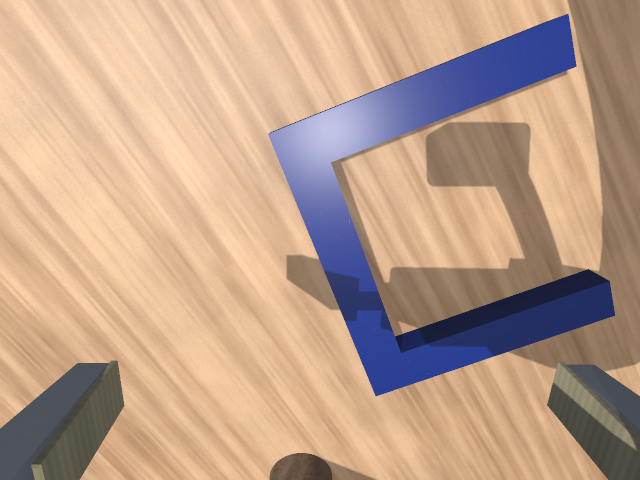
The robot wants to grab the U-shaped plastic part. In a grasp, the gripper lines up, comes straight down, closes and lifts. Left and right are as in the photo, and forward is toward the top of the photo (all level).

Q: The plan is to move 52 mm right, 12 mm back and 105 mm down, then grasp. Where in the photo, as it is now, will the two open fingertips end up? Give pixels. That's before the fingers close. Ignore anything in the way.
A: [325, 259] and [523, 262]

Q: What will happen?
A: A finger hits the U-shaped plastic part on the way in.

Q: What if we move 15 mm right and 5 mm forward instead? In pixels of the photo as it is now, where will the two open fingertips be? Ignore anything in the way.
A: [187, 363] and [617, 365]
